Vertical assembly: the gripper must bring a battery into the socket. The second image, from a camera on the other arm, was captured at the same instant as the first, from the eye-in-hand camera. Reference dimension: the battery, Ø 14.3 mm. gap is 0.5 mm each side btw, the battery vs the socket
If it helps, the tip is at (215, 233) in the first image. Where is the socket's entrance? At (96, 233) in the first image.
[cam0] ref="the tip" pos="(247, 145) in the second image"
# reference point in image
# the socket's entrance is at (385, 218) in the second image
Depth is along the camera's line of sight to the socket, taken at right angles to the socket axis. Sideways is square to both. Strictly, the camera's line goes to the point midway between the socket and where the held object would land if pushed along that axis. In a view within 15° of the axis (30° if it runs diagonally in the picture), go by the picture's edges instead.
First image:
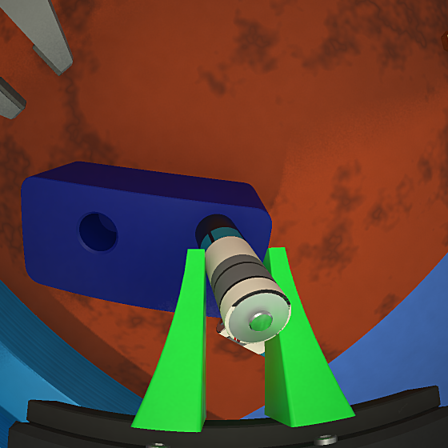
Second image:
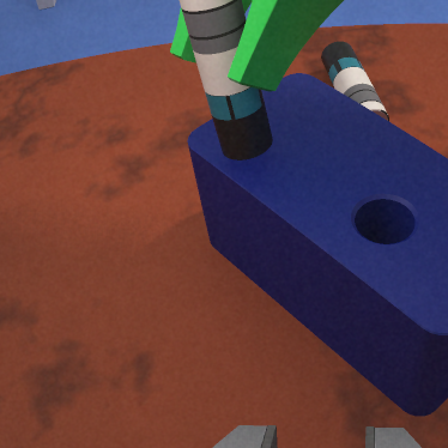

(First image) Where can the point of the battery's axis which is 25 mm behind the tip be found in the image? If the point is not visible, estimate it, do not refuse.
(231, 265)
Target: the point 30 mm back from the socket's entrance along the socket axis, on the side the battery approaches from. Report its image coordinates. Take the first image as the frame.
(61, 268)
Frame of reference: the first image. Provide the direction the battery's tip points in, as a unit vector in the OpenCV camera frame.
[-0.17, -0.15, 0.97]
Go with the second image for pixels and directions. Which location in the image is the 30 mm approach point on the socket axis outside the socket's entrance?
(394, 127)
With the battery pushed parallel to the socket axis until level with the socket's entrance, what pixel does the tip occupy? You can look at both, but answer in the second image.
(248, 152)
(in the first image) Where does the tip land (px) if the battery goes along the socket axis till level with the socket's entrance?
(215, 230)
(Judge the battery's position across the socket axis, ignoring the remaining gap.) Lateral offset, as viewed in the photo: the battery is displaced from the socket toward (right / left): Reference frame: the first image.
Right
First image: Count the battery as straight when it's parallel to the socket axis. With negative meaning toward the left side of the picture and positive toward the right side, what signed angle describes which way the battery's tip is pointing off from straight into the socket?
-9.2°
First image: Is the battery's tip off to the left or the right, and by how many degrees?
The left, 9.2°
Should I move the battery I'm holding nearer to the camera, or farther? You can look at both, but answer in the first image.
I should move it farther.
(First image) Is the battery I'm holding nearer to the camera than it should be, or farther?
It's nearer than it should be.
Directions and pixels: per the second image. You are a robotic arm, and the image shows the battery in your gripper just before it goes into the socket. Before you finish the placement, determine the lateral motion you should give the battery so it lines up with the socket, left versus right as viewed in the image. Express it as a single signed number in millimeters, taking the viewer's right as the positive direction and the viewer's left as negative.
+35.6 mm
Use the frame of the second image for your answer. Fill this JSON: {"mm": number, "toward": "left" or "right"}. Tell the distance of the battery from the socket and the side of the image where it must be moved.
{"mm": 35.6, "toward": "right"}
